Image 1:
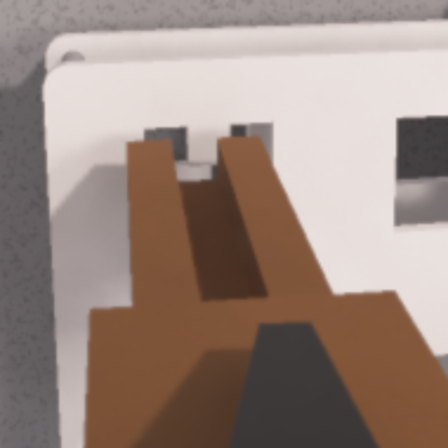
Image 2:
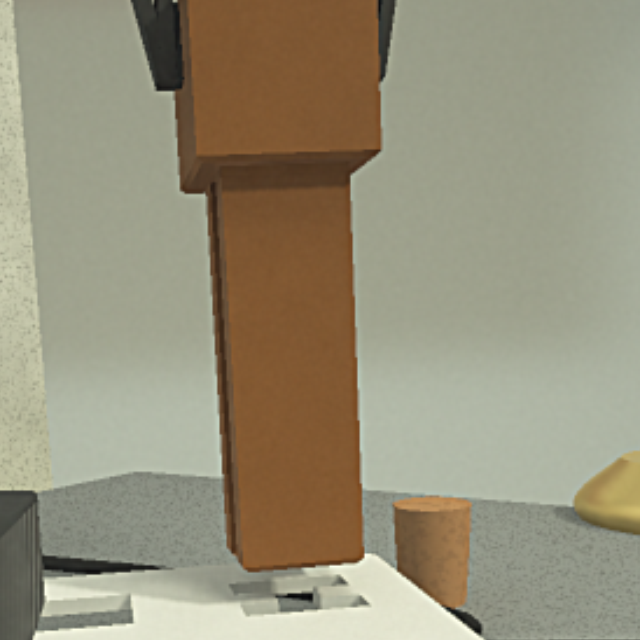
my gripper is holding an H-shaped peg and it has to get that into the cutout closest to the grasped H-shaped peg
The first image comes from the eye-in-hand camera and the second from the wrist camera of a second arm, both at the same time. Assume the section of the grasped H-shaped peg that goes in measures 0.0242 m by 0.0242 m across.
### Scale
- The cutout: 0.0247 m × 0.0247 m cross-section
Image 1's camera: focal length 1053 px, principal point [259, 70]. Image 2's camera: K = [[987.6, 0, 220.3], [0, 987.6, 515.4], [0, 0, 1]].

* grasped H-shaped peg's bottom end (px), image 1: [193, 199]
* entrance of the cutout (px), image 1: [209, 187]
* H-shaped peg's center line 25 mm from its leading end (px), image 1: [205, 253]
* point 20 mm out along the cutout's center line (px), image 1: [225, 225]
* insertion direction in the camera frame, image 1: [-0.18, -0.23, 0.96]
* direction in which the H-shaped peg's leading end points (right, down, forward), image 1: [-0.14, -0.23, 0.96]
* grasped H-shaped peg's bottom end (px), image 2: [292, 557]
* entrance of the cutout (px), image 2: [296, 594]
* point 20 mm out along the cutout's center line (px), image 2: [292, 498]
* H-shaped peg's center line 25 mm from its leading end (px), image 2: [286, 437]
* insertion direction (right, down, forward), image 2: [0.05, 0.98, 0.19]
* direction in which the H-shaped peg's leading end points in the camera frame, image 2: [0.06, 0.99, 0.15]
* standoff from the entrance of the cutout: 6.8 mm
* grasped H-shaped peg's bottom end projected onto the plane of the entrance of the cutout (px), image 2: [293, 589]
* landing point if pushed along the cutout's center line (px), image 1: [189, 187]
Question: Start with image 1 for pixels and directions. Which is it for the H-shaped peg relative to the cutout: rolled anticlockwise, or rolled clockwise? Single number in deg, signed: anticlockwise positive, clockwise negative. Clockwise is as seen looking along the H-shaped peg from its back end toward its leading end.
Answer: 0
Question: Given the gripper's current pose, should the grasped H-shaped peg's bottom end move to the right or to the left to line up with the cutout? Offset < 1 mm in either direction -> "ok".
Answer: right
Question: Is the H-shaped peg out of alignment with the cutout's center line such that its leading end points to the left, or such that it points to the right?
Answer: right
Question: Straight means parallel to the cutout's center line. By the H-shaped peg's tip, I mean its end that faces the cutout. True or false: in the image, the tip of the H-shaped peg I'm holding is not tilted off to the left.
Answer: True
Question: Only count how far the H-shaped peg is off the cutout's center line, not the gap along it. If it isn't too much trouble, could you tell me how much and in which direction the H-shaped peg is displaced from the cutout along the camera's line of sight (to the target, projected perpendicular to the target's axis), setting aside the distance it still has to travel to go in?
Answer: 1.5 mm toward the camera
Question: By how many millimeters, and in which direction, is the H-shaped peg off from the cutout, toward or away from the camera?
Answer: 1.5 mm toward the camera
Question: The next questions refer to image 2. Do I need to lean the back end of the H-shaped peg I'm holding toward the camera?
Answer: Yes.
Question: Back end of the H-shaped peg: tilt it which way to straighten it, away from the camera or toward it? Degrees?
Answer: Toward the camera, 2°
